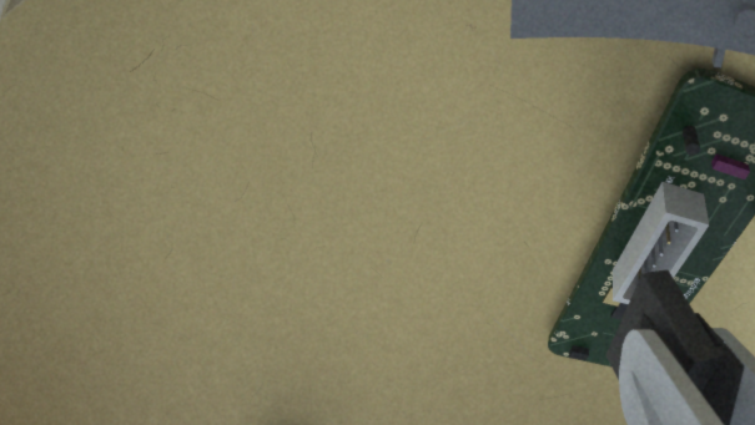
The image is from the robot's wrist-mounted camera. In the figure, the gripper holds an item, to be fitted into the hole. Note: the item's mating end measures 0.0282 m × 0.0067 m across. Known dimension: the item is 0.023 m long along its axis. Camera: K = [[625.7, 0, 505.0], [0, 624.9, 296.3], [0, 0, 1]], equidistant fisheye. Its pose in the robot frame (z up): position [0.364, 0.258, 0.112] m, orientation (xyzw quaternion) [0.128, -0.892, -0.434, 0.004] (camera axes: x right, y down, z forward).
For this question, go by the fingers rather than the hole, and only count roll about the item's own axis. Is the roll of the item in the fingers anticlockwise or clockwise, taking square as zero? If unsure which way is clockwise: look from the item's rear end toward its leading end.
Clockwise

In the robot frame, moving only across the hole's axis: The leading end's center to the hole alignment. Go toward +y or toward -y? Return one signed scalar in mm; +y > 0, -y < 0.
-2

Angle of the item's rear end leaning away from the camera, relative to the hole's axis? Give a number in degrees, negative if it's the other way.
5.8

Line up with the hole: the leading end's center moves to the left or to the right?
Right

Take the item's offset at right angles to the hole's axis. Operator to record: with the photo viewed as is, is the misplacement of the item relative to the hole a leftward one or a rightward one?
Leftward

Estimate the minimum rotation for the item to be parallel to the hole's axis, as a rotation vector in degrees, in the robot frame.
[-5, 24, 0]

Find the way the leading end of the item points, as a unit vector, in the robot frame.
[0.40, 0.09, -0.91]

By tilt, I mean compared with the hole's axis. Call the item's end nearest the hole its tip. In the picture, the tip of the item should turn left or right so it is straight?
right

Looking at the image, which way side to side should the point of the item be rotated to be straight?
Right

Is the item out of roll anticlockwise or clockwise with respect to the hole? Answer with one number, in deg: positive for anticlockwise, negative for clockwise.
5.3

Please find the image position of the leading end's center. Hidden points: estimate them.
(635, 314)

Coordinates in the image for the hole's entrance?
(658, 265)

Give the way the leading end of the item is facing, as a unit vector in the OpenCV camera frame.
[-0.31, -0.75, 0.59]

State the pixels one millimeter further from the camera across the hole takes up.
2.9

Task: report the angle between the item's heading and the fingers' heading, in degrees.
29.6°

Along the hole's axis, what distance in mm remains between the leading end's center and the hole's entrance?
15 mm

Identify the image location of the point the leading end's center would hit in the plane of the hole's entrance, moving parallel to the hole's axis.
(633, 264)
